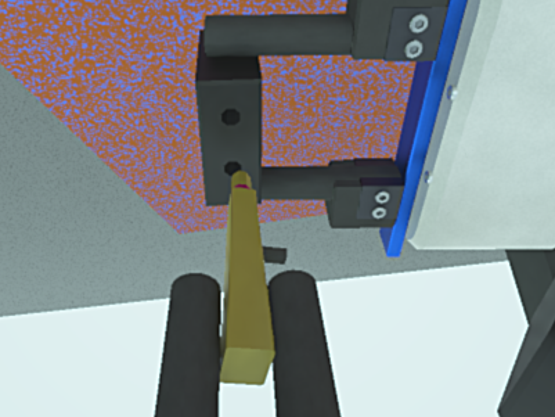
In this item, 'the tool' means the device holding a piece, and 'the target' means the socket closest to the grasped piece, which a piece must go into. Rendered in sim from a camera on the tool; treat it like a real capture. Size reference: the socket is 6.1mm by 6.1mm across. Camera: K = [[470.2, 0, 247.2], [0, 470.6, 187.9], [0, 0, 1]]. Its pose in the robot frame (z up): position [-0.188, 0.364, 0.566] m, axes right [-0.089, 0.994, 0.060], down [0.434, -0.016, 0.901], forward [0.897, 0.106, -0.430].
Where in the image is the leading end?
(240, 175)
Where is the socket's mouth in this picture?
(232, 168)
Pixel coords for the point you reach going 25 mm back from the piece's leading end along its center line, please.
(242, 228)
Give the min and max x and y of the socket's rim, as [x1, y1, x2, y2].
[223, 161, 241, 175]
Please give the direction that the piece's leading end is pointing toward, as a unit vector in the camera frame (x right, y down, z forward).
[-0.03, -0.61, 0.79]
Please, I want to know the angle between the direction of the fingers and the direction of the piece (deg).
0
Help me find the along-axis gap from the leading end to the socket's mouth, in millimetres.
10.4
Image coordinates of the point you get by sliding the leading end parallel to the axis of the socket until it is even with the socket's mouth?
(239, 157)
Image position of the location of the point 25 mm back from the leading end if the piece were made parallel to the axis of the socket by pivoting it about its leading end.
(244, 228)
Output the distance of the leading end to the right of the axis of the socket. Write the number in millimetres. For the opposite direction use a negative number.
2.6
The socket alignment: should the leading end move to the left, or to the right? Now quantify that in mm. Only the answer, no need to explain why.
2.6 mm left
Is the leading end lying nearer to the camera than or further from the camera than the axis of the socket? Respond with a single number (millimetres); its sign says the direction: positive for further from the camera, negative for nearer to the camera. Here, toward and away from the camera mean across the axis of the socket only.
-4.4
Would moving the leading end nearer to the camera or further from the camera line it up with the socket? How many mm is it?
4.4 mm further
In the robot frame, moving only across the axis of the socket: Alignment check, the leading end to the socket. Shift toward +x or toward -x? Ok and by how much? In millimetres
4.2 mm +x
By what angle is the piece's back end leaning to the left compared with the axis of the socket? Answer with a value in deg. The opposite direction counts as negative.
1
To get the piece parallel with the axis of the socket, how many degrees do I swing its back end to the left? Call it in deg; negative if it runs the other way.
-1
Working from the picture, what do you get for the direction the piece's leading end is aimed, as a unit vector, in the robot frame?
[0.45, 0.07, -0.89]
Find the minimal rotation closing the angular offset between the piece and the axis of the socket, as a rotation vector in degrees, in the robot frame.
[-1, 0, -1]
